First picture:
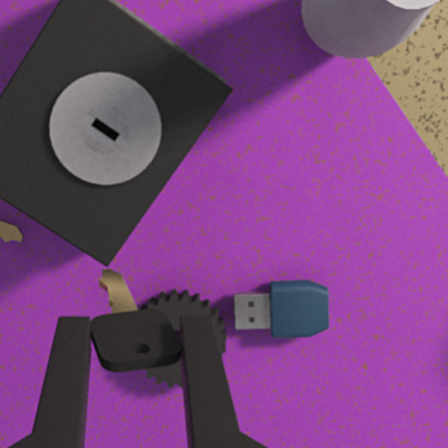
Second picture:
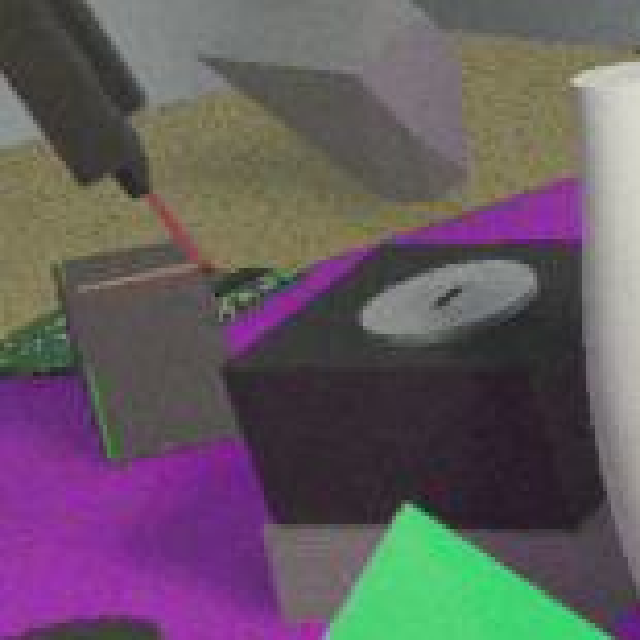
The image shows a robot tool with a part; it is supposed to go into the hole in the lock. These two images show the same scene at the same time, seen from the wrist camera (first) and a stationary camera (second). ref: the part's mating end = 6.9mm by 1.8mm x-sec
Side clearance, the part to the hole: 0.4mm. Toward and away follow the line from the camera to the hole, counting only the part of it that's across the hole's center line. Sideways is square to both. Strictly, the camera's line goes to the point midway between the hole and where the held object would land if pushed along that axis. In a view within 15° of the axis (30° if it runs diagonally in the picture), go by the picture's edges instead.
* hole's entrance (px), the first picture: [105, 129]
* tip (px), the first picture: [105, 272]
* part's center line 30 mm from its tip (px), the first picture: [134, 339]
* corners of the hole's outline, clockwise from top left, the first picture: [96, 117], [120, 133], [114, 141], [90, 125]
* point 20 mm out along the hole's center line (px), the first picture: [103, 139]
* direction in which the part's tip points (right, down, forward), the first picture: [-0.26, -0.50, 0.83]
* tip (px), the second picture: [211, 268]
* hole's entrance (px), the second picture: [447, 297]
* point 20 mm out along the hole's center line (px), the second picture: [413, 186]
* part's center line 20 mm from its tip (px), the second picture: [142, 178]
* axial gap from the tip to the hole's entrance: 15 mm
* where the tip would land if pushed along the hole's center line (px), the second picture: [239, 349]
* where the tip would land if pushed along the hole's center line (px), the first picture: [106, 256]
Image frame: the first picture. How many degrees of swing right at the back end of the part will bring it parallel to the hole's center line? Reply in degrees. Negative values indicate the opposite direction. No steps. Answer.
-14
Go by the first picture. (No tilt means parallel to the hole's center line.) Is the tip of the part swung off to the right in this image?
No.
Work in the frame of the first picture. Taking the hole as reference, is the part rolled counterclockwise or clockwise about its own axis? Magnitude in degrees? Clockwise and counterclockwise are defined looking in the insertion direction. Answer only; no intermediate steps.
counterclockwise, 35°
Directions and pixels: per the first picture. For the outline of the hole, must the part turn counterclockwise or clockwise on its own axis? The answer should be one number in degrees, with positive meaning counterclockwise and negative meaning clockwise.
-35
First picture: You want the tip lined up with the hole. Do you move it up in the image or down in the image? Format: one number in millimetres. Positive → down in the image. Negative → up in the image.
-35
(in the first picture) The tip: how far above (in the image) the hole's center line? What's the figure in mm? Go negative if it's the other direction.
-35
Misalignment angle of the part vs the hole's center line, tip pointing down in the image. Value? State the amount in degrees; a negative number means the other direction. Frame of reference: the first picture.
-14
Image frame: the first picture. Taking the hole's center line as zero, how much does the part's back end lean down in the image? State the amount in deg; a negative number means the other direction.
14
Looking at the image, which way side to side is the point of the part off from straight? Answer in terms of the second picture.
Right
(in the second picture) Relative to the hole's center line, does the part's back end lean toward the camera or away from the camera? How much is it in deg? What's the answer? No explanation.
toward, 13°
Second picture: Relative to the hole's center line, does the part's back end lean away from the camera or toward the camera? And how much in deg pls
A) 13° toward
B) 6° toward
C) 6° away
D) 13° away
A
